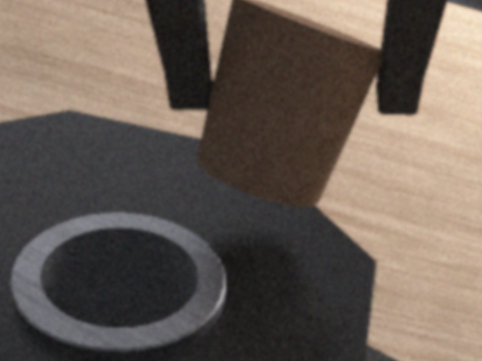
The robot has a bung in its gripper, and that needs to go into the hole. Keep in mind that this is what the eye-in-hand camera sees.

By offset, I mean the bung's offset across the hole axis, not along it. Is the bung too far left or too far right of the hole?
right
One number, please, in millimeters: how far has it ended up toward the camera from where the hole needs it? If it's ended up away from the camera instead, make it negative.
-20.9 mm
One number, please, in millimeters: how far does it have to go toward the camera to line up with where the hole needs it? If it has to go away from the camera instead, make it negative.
+20.9 mm
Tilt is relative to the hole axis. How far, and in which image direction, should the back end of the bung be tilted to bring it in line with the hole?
12° to the left
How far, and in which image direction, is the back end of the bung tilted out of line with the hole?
12° to the right
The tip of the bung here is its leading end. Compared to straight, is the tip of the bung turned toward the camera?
Yes
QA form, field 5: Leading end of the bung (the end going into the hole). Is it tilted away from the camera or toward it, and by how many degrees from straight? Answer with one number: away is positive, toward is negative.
-17°
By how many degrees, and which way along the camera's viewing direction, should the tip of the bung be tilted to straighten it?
17° away from the camera
